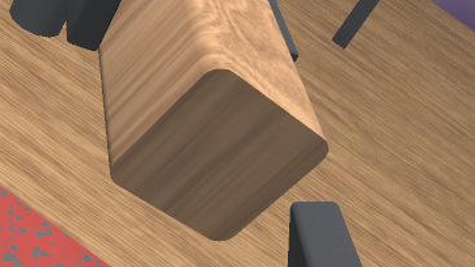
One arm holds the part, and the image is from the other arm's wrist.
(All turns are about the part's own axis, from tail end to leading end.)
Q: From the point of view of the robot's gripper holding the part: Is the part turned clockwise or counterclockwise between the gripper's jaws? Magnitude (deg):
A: 16° counterclockwise
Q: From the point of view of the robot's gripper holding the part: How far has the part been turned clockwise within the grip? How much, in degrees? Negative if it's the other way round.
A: -16
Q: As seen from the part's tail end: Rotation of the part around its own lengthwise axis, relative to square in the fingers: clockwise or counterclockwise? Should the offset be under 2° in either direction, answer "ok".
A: Counterclockwise
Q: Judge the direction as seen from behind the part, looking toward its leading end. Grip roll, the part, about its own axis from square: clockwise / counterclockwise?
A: Counterclockwise
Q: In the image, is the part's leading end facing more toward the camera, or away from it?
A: Toward
